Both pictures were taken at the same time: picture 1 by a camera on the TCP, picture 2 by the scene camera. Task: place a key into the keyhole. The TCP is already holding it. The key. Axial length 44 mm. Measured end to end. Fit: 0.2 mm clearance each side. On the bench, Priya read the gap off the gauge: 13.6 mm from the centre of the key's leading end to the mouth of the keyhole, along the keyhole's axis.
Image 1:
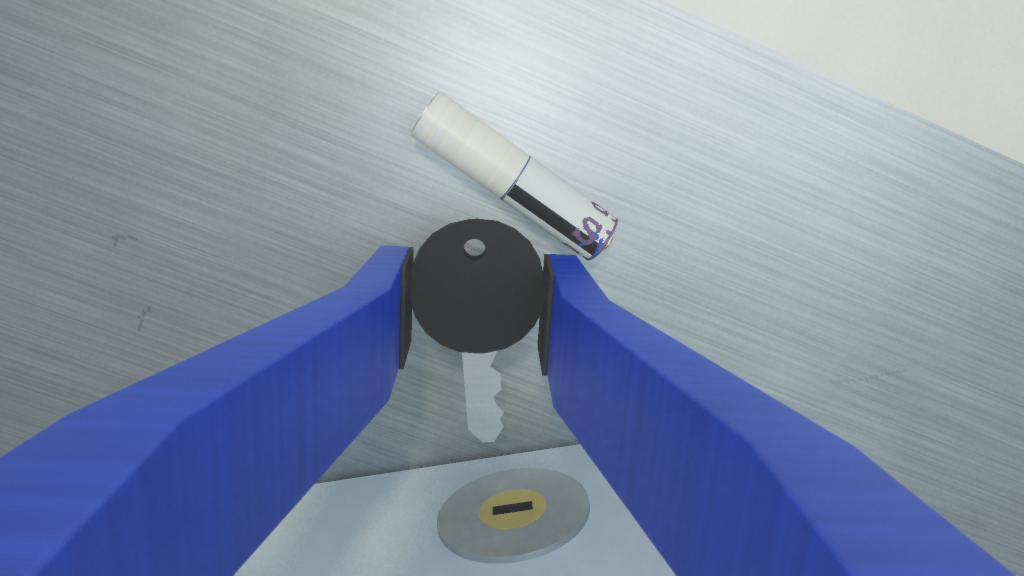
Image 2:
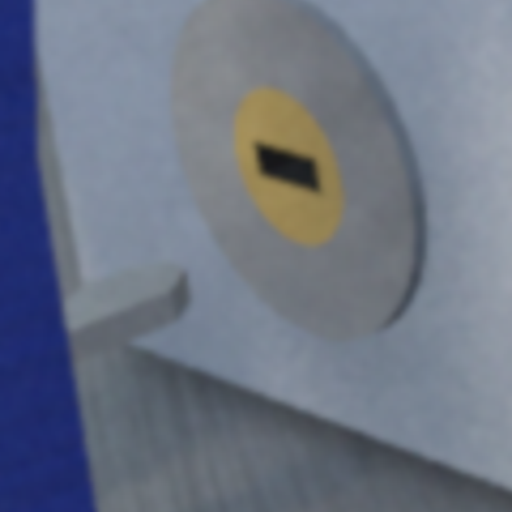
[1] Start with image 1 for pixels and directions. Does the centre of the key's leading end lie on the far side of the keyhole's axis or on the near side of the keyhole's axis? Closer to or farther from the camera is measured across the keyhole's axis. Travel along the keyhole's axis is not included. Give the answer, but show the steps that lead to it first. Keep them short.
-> Image 1: tip at (488, 438), keyhole at (512, 508)
Image 2: tip at (180, 280), keyhole at (287, 167)
Let g be the gap along the axis, d the offset away from image 1's camera, and s the offset to the right in image 1
s ≈ -2.3 mm
In image 1 it looks 13.8 mm out along the axis: 0.85 g + 0.53 d = 13.8
In image 2 it looks 4.8 mm across the axis (down is positive): 0.93 d - 0.36 s = 4.8
Solving: g = 13.6 mm, d = 4.3 mm
Final answer: Far side

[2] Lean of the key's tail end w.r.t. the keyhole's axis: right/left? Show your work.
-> Tip at (488, 438)
30 mm back along its center line: (477, 293)
If it were straight, that would be at (463, 294)
The difference has a component of 14.9 px right
At about 5.37 px/mm, that's 14.9 / 5.37 = 2.8 mm
Its tail end leans asin(2.8 / 30) = 5° that way, so its tip points left
Final answer: Right
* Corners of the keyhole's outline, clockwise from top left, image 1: (492, 506), (532, 500), (532, 509), (492, 515)
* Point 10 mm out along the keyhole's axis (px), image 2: (188, 209)
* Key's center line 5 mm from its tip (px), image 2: (124, 303)
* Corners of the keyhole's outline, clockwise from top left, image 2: (254, 140), (316, 158), (322, 194), (259, 175)
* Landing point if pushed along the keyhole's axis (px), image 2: (316, 219)
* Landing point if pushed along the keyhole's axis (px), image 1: (499, 498)
